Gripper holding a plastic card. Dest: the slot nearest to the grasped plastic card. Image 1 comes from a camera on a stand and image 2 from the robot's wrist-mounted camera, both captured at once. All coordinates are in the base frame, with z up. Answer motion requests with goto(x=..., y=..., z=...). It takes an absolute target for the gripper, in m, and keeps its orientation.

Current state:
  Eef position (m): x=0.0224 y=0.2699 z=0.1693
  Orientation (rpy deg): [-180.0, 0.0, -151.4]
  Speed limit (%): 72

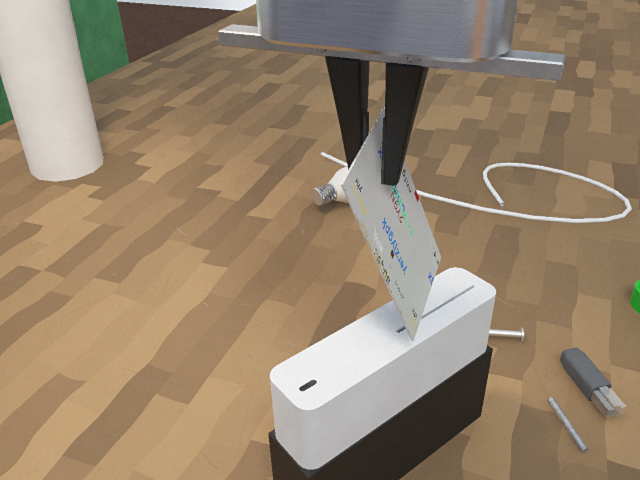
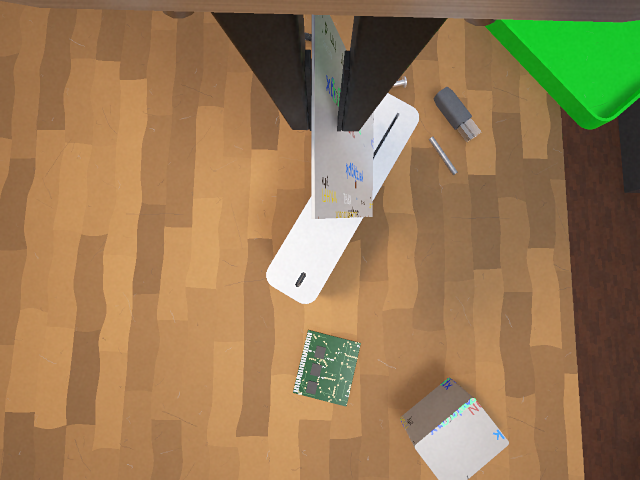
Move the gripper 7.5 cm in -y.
goto(x=0.0224, y=0.1949, z=0.1693)
